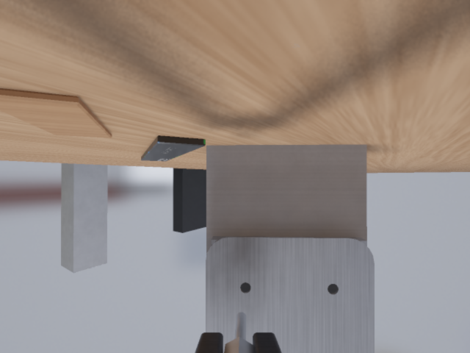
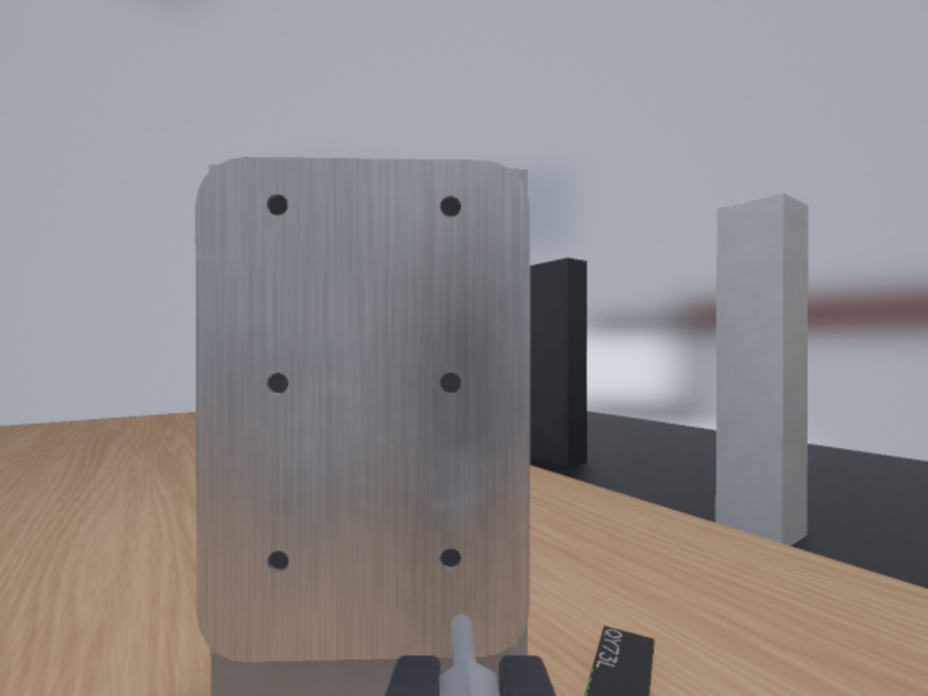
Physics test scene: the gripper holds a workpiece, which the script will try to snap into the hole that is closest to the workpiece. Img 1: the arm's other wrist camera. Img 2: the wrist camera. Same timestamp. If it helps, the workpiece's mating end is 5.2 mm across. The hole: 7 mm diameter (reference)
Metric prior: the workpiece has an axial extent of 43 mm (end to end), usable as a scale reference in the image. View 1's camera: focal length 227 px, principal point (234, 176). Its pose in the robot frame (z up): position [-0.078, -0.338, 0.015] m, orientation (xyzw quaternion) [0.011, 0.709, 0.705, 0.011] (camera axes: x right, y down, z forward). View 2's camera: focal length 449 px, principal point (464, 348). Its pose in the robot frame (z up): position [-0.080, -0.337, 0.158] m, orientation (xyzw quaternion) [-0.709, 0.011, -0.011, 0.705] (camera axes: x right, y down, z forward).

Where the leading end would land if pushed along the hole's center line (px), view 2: (458, 562)
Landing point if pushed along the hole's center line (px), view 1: (241, 286)
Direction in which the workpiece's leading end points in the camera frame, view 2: [-0.06, 0.02, 1.00]

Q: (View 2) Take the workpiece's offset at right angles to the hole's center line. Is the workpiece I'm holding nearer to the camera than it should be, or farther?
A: It's farther than it should be.

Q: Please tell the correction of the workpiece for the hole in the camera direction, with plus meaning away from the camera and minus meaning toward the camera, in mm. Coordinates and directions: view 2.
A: -1.2 mm
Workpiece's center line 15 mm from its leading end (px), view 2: (464, 661)
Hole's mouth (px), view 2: (450, 558)

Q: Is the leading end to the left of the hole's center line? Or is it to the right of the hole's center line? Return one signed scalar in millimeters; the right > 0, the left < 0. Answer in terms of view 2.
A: +2.6

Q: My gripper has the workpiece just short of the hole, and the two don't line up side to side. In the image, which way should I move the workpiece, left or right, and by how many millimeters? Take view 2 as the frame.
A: Left, 2.6 mm
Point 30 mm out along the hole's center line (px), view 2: (450, 612)
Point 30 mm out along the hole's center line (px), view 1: (246, 315)
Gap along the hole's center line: 32.5 mm
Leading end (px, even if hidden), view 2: (461, 622)
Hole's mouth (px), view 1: (245, 287)
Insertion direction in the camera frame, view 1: [0.03, 0.01, 1.00]

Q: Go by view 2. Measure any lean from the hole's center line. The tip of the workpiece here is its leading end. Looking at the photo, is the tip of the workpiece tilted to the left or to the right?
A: To the left.

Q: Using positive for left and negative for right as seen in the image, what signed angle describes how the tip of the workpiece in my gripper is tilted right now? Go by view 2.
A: 1.8°
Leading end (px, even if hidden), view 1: (241, 316)
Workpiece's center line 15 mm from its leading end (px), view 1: (240, 337)

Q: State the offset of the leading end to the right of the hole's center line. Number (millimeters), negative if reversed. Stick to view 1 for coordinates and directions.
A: -2.6

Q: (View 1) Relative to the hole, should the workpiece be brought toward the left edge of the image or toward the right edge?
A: It should be brought toward the right edge.
